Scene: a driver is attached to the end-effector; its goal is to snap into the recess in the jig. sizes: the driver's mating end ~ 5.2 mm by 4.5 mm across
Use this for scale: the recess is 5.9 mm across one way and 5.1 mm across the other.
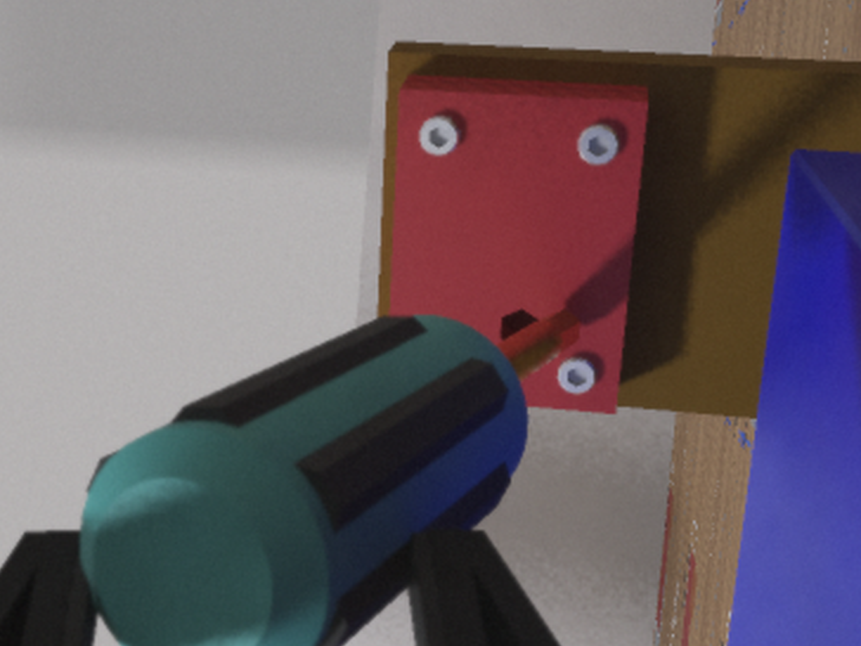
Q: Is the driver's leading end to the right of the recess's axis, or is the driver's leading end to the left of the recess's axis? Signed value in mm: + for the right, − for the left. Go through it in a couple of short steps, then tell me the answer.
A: Leading end at (563, 327), recess at (520, 329)
Gap along the axis ≈ 2.8 mm
Pushed straight in, it lands at (564, 320)
Its miss has a component of 42.4 px to the right
Scale that way ≈ 7.69 px/mm
Offset = 42.4 / 7.69 = 5.5 mm
Answer: +5.5
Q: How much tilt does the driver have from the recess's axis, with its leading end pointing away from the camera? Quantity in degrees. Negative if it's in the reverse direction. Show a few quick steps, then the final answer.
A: Leading end at (563, 327)
50 mm back along its center line: (434, 411)
If it were straight, that would be at (547, 494)
The difference has a component of 58.0 px nearer to the camera
At about 8.96 px/mm, that's 58.0 / 8.96 = 6.5 mm
Its back end leans asin(6.5 / 50) = 7° that way, so its leading end points further from the camera
Answer: +7
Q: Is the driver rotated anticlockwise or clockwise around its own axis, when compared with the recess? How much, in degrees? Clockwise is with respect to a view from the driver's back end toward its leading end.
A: 0°
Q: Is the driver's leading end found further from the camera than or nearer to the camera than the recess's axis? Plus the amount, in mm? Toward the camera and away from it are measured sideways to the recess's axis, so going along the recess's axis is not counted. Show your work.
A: Leading end at (563, 327), recess at (520, 329)
Gap along the axis ≈ 2.8 mm
Pushed straight in, it lands at (564, 320)
Its miss has a component of 14.4 px nearer to the camera
Scale that way ≈ 7.13 px/mm
Offset = 14.4 / 7.13 = 2.0 mm
Answer: nearer, 2.0 mm
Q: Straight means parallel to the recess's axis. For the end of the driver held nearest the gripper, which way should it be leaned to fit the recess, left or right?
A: right
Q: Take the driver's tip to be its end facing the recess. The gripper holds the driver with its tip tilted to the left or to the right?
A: The tip is tilted to the right.
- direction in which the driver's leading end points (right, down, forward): [0.44, -0.20, 0.87]
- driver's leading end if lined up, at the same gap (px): (518, 336)
